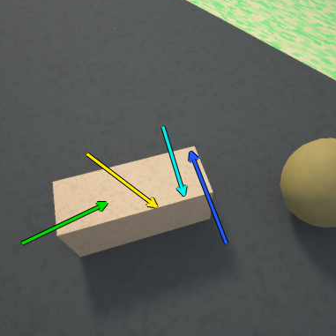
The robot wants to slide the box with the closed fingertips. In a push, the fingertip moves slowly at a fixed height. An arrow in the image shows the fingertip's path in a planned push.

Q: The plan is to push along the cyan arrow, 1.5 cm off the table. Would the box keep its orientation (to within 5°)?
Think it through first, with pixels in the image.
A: The push goes from [163, 127] to [183, 194].
In the image, it goes mostly down.
The center of mass is at [137, 201]. Projected to the push's height, it's at [138, 205].
The push's line passes right of the center of mass.
Pushing down, right of the center of mass, turns it clockwise.
Answer: No
